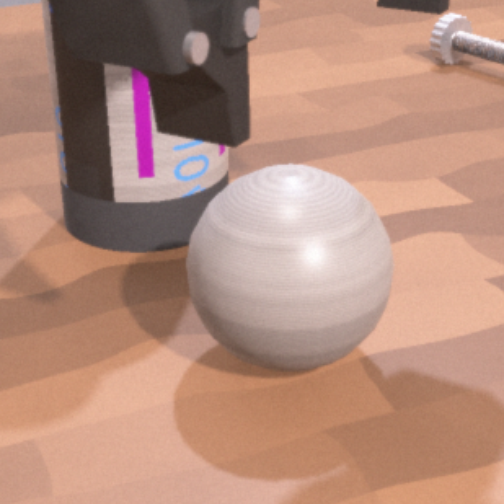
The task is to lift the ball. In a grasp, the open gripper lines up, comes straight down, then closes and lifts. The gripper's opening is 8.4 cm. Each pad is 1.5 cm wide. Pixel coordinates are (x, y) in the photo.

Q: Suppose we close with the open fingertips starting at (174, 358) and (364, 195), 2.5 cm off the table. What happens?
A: It's held firmly, and lifts cleanly.
